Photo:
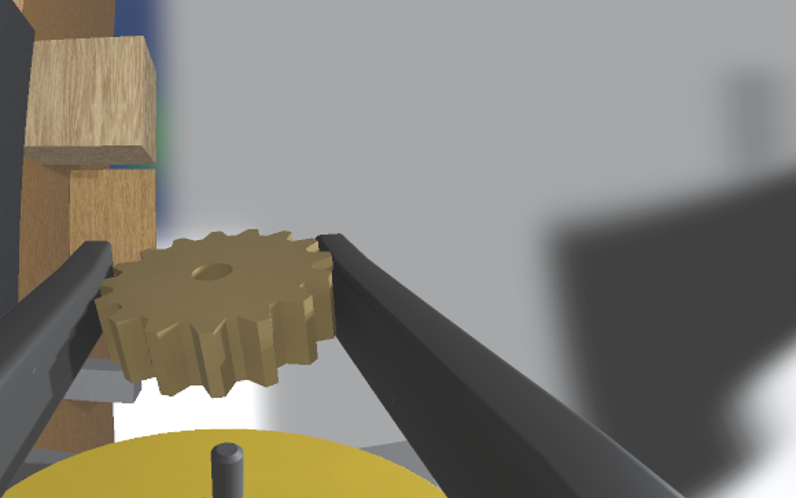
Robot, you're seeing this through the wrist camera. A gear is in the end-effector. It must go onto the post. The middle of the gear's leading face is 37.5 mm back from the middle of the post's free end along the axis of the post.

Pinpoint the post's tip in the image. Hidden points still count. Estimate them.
(227, 449)

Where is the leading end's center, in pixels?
(222, 328)

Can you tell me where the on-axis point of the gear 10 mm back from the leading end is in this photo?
(215, 289)

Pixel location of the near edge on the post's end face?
(227, 455)

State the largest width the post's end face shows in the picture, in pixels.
21

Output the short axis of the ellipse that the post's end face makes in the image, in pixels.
14

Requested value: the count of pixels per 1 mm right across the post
4.0

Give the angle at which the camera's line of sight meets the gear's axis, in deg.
59.8

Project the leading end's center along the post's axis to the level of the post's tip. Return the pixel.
(224, 448)

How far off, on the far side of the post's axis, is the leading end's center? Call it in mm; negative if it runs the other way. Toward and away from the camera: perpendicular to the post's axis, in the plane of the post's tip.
0

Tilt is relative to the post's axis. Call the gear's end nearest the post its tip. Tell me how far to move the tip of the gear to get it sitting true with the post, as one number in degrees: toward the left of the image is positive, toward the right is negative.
7.3°
